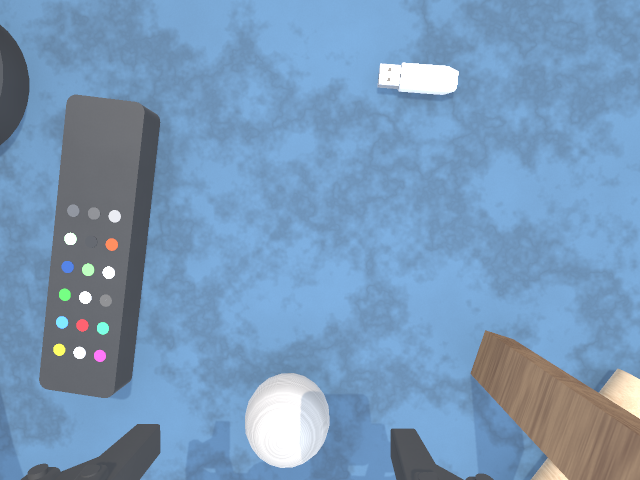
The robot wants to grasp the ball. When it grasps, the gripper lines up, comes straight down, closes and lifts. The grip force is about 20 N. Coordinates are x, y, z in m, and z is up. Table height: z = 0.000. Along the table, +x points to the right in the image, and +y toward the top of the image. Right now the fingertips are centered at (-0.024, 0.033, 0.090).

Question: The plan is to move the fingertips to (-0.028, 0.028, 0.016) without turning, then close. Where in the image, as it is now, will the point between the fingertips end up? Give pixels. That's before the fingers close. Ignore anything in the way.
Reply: (287, 369)

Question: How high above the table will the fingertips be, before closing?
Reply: 0.016 m

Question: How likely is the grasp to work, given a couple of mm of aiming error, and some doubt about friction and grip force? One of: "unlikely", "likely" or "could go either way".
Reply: unlikely

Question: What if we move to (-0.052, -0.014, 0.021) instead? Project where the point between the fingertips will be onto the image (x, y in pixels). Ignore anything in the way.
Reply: (245, 447)

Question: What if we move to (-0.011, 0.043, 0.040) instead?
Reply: (316, 361)

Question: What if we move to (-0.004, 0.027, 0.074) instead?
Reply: (330, 434)

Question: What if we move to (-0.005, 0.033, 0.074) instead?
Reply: (328, 418)
